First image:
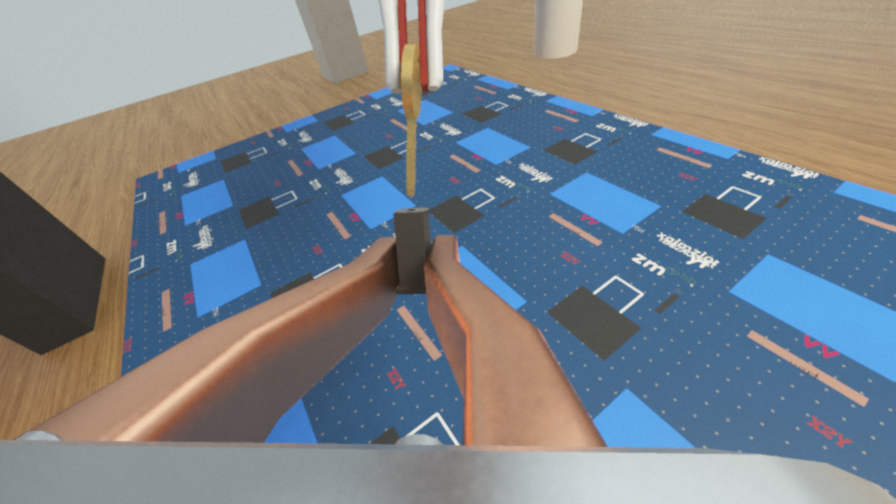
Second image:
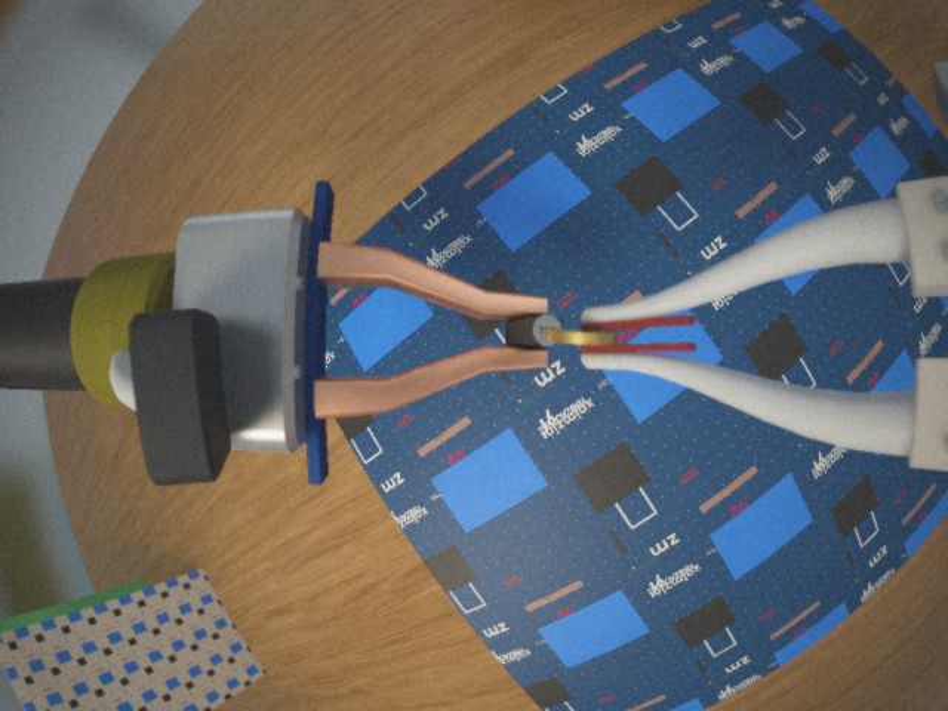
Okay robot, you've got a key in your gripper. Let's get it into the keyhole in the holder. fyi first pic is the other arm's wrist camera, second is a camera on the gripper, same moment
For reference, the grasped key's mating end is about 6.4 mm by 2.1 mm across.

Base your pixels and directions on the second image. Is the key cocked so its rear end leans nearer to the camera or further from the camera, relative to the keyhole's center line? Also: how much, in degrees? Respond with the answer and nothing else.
7° nearer

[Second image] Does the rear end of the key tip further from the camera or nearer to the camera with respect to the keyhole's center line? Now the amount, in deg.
7° nearer

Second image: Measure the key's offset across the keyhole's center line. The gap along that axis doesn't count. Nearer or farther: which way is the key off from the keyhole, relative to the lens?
Nearer

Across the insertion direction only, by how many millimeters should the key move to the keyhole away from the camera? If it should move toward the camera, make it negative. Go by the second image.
+2 mm

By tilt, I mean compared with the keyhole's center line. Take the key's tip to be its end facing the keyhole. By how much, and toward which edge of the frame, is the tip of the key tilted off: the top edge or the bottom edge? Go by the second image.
5° toward the top edge

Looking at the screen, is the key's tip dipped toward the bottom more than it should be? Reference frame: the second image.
No

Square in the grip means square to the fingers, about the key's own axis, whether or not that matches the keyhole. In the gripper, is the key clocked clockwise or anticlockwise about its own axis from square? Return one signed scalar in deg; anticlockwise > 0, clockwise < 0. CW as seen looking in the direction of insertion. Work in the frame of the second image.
0
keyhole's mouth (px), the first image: (411,210)
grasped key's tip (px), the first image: (410,195)
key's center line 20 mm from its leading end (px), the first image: (411,133)
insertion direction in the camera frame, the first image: [0.05, 0.97, 0.24]
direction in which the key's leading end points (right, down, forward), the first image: [-0.05, 0.94, 0.34]
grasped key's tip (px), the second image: (547,330)
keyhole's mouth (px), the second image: (547,330)
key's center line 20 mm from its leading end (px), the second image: (566,333)
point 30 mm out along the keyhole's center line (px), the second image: (584,324)
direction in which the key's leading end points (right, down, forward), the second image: [-0.13, -0.11, 0.99]
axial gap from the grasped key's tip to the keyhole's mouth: 5 mm
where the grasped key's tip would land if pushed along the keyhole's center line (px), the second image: (542,331)
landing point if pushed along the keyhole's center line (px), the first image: (412,210)
